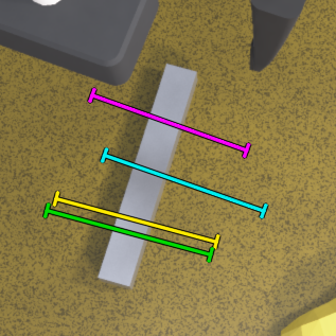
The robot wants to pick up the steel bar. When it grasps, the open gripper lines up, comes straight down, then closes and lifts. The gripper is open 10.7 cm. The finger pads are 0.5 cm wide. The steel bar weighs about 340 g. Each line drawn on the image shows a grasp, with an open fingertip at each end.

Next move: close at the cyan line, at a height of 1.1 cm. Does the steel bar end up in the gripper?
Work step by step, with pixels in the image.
Open fingertips: [104, 155] and [263, 211]
Way in: clear.
The fingers overlap it by 0.3 cm from their tips.
Width at the pads: 2.0 cm
Once gripped, the pads press on it head-on.
Weight: about 340 g
Center of mass: [149, 175], 0.2 cm horizontally from the middle of where it's gripped
The pads can hold that.
Answer: Yes
